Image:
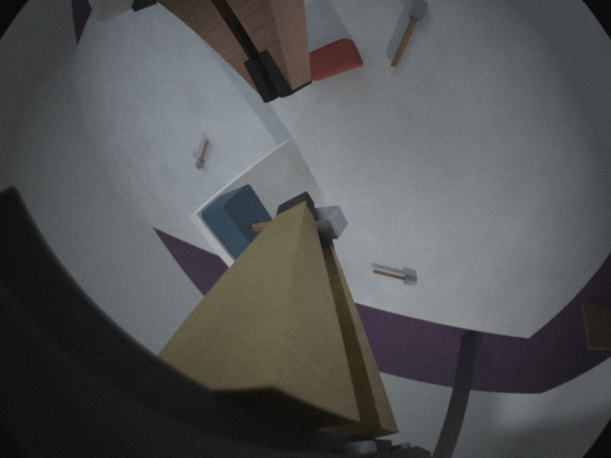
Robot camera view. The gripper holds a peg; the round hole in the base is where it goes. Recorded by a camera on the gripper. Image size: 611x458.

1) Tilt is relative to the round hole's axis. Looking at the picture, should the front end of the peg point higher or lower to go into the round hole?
lower
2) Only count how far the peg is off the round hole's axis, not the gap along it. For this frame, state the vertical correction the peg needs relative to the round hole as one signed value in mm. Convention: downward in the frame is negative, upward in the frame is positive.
+1.1 mm
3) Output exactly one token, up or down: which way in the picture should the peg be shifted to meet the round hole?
up
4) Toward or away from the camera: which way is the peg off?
Toward the camera
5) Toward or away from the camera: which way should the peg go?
Away from the camera
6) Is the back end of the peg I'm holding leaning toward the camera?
Yes.
